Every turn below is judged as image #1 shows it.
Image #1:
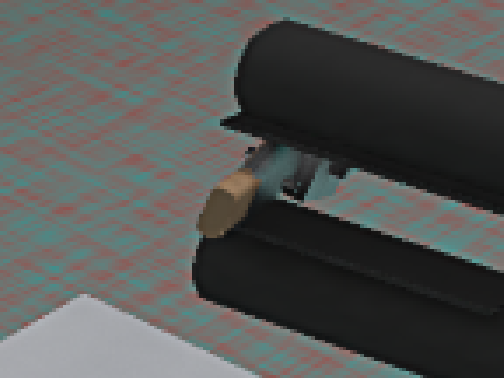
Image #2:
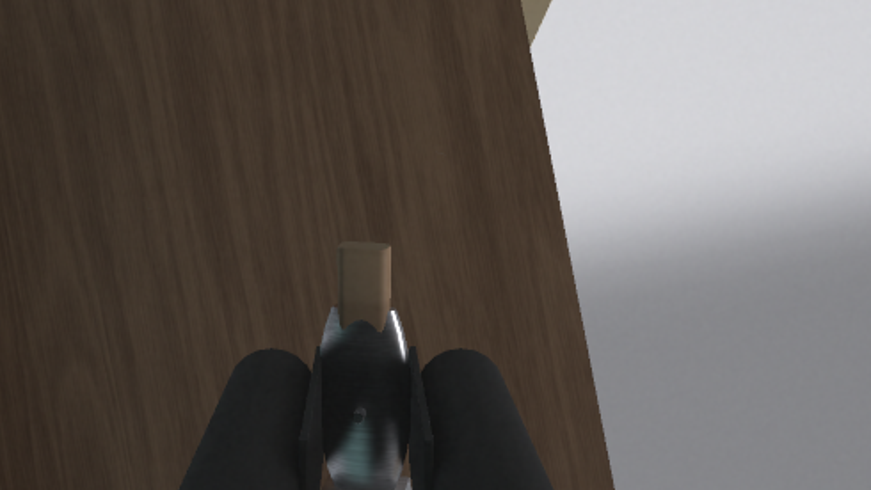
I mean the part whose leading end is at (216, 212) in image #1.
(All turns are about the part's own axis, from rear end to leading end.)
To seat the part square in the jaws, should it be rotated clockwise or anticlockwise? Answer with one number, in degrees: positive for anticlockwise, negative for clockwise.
11
